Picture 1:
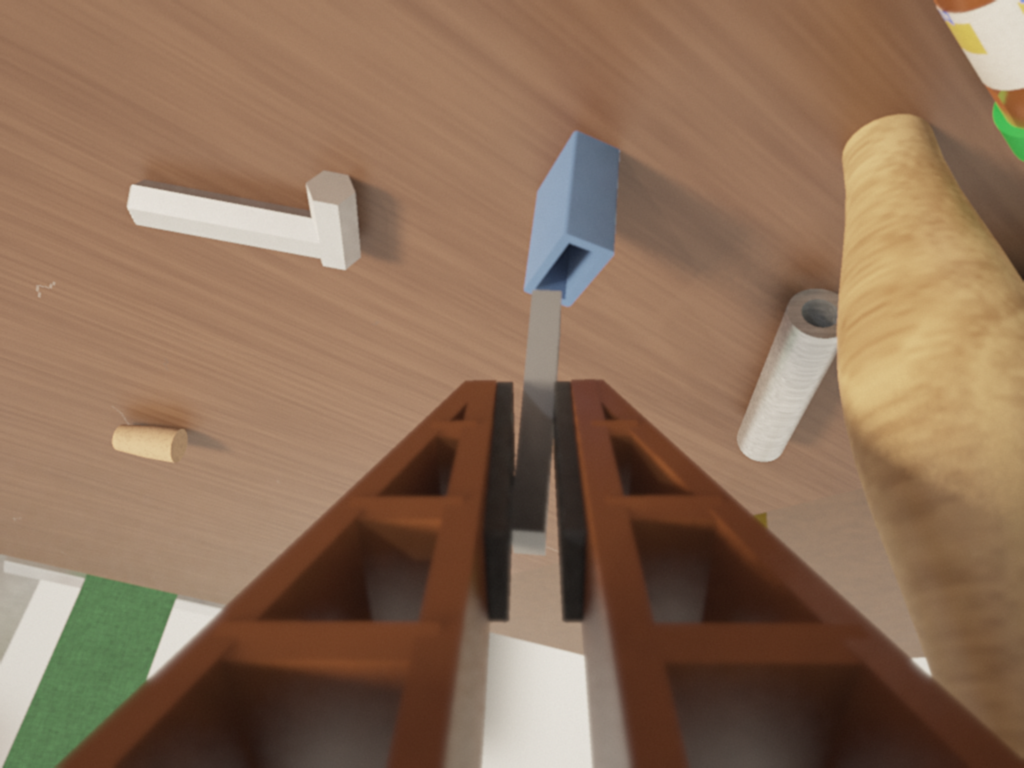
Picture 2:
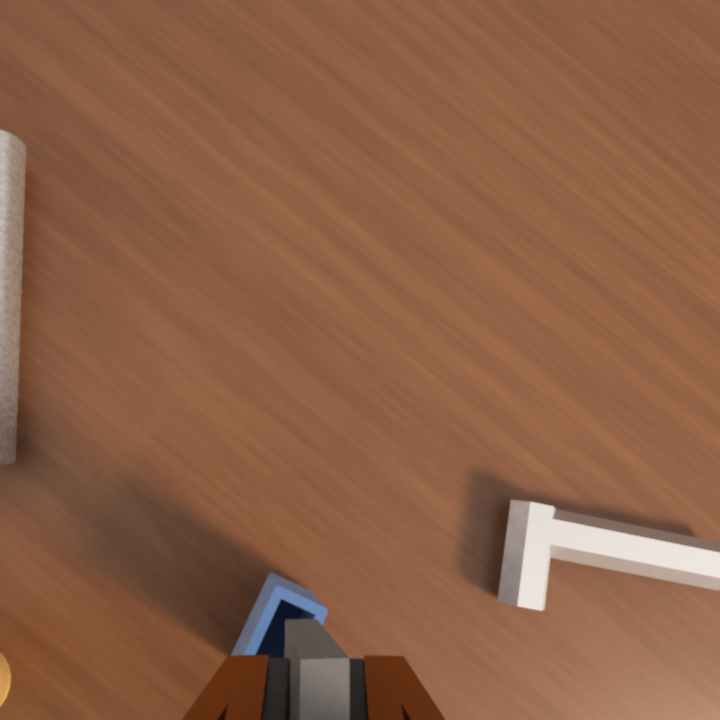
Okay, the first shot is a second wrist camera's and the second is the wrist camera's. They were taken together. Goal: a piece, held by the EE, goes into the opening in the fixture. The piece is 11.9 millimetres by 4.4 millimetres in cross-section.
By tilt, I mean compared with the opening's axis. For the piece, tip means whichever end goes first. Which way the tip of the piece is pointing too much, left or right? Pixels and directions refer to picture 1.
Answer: It points too much to the left.
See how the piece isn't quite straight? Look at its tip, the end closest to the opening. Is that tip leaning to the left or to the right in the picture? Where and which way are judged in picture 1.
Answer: Left
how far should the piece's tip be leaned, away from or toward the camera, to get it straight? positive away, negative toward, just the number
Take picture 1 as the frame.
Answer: +3°
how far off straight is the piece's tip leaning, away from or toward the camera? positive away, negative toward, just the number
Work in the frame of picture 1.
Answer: -3°
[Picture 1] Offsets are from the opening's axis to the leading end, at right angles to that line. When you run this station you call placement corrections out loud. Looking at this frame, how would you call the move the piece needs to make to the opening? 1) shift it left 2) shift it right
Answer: 2
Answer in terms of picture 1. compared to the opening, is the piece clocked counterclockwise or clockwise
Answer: counterclockwise
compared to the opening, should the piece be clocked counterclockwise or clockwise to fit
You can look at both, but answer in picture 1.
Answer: clockwise
